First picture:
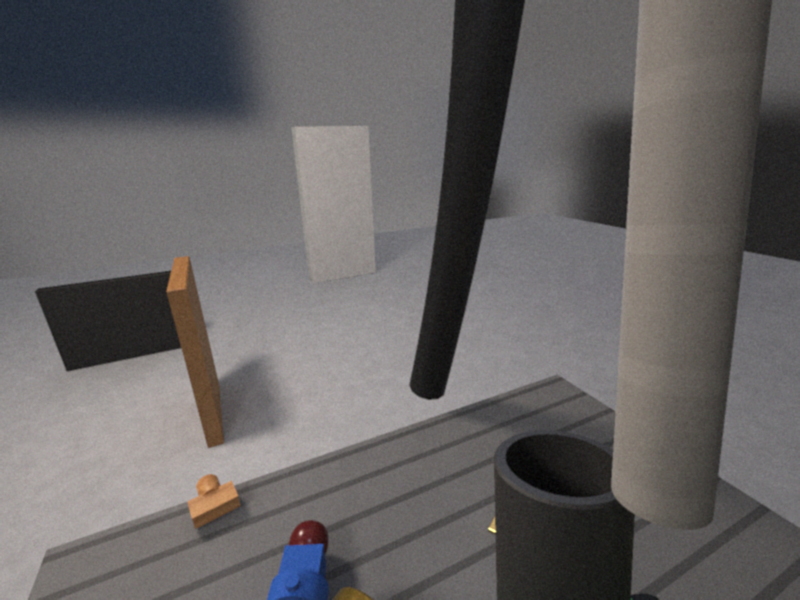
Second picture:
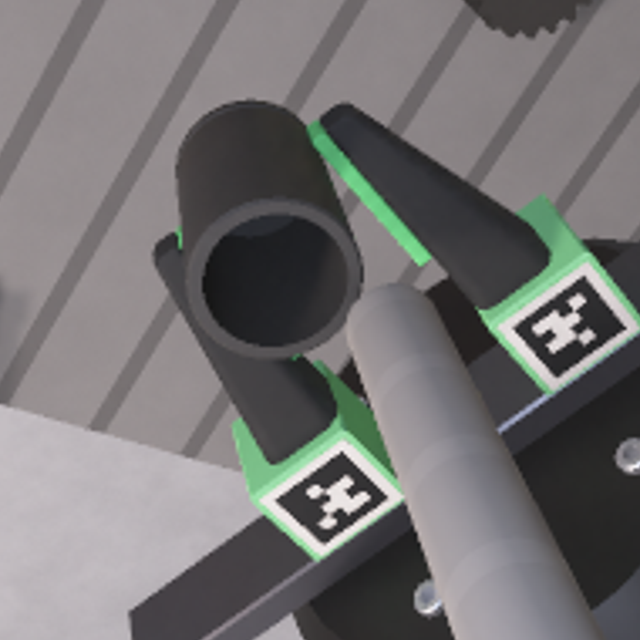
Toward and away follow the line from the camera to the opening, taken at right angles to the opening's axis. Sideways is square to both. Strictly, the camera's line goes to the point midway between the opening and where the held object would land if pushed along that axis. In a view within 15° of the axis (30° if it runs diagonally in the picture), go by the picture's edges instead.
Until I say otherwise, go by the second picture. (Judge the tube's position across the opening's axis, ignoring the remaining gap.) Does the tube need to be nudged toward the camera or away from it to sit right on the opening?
Toward it
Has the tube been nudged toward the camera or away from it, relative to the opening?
Away from it
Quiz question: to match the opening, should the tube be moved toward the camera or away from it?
Toward it
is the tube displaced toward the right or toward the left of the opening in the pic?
toward the right
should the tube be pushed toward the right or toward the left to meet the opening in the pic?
toward the left
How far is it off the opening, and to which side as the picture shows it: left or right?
11 mm to the right
